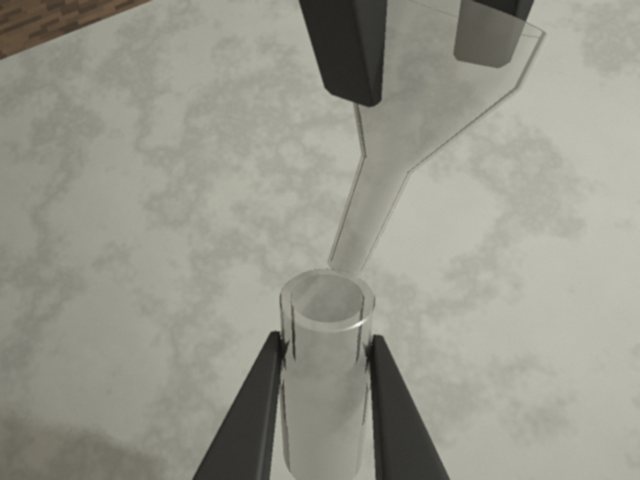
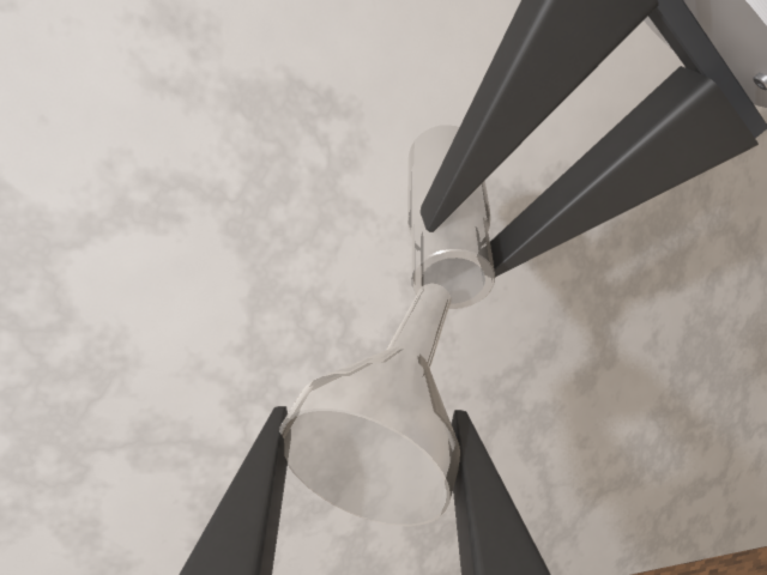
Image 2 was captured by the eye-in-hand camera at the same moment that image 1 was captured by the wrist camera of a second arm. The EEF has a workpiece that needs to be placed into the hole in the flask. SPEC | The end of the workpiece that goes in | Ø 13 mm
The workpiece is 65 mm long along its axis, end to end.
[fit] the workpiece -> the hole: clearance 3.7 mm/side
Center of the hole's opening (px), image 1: (327, 296)
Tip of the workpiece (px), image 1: (345, 267)
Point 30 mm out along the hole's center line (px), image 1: (329, 200)
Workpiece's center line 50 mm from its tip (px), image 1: (419, 80)
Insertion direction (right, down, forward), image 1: [0.01, 0.82, 0.57]
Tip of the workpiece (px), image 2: (434, 297)
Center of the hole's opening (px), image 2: (452, 281)
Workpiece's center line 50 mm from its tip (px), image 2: (382, 419)
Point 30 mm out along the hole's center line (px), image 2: (458, 355)
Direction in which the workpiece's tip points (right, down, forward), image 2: [0.35, -0.60, 0.72]
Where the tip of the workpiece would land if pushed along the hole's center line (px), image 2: (434, 280)
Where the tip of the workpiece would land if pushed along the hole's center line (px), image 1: (344, 288)

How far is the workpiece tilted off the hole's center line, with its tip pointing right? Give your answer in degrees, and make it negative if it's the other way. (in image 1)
-16

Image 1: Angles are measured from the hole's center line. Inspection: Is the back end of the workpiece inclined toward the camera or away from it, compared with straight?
The back end is inclined 7° away from the camera.

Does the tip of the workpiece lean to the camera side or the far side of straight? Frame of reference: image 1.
It leans to the camera side, by 7°.

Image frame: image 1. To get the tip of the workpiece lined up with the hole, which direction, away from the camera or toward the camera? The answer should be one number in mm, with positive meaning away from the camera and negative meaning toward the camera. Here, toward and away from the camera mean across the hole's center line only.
-3.9

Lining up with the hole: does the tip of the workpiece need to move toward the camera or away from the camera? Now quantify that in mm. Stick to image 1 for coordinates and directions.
Toward, 3.9 mm

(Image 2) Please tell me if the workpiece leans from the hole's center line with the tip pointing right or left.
Right

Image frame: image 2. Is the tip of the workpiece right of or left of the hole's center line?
Left

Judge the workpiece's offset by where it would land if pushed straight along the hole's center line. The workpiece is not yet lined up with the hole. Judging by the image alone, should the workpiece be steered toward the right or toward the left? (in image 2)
Toward the right

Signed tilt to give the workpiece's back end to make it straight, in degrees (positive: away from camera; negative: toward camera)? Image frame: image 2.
+9°

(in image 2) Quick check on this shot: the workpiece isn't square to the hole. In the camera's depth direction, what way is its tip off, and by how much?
Away from the camera, 9°
